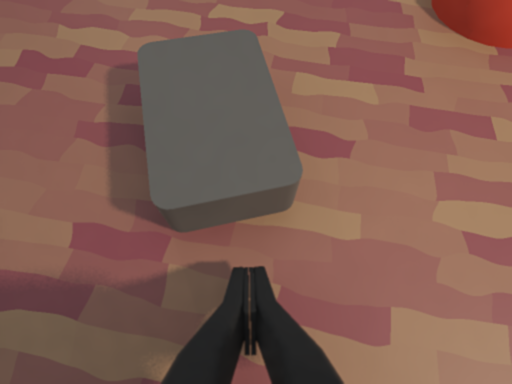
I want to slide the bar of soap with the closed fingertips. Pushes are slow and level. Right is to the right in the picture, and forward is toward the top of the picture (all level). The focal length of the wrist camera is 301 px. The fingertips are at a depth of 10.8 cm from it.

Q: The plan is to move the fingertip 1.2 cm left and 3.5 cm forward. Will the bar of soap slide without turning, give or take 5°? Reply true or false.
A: true
